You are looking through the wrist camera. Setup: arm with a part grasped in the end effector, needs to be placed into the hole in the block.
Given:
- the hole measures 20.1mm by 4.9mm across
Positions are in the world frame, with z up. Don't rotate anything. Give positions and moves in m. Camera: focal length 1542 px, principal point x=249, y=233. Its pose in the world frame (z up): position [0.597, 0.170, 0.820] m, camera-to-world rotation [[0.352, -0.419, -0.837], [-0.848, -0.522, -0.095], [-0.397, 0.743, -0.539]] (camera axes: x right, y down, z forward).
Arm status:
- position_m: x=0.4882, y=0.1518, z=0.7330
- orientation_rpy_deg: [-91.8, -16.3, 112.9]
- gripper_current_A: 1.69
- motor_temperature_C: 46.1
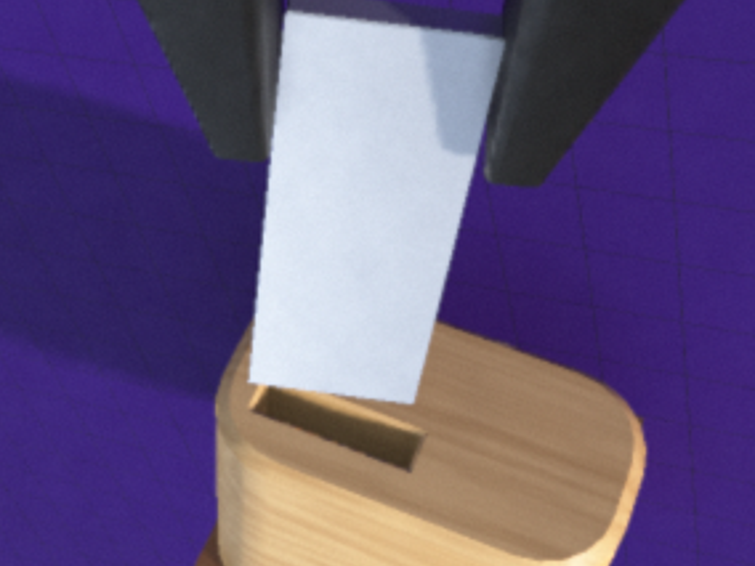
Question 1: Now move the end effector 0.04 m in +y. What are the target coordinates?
x=0.4882, y=0.1918, z=0.7330
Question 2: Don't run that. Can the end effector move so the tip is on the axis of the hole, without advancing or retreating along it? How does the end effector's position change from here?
x=0.0000, y=0.0000, z=-0.0041
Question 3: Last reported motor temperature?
46.1 C
